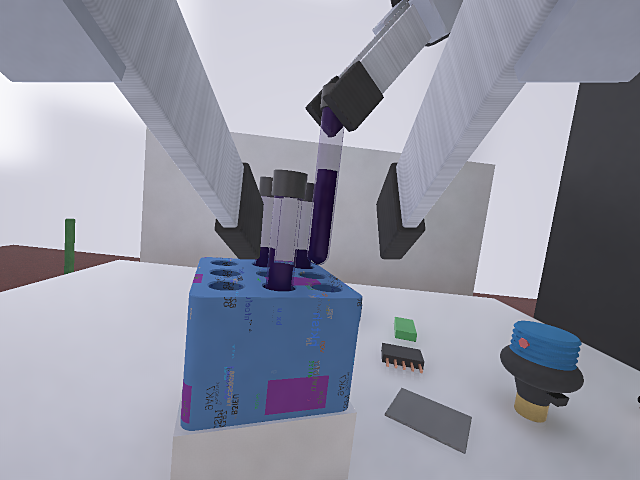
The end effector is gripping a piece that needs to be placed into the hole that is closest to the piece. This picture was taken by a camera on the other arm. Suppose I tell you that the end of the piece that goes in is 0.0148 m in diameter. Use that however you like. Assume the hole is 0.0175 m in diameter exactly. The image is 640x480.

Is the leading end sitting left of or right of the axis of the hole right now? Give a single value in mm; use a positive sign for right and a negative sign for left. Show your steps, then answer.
Leading end at (316, 264), hole at (312, 275)
Gap along the axis ≈ 7.6 mm
Pushed straight in, it lands at (315, 276)
Its miss has a component of 3.1 px right
Scale that way ≈ 1.52 px/mm
Offset = 3.1 / 1.52 = 2.0 mm
Answer: 2.0
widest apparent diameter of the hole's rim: 26 px
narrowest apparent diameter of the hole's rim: 6 px
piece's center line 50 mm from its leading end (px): (325, 187)
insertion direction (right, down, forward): [-0.11, 0.99, 0.11]
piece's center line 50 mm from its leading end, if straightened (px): (325, 187)
